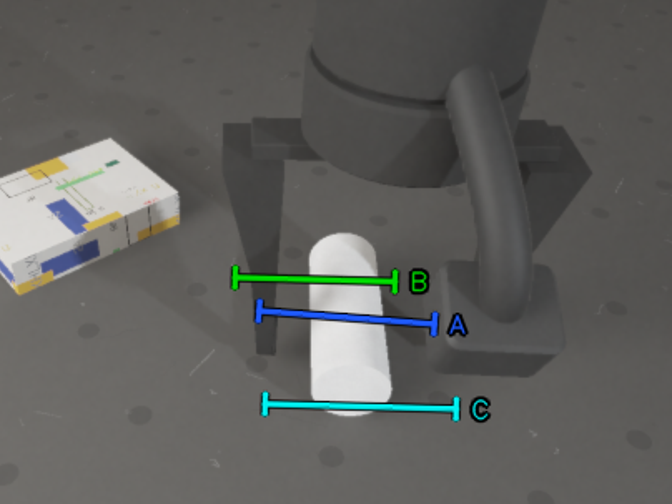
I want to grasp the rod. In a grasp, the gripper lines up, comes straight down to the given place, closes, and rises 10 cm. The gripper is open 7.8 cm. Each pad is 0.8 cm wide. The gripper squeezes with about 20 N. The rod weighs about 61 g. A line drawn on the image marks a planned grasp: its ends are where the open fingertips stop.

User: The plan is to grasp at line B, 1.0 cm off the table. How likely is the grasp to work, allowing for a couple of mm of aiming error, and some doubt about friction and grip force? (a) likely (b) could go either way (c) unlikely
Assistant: a
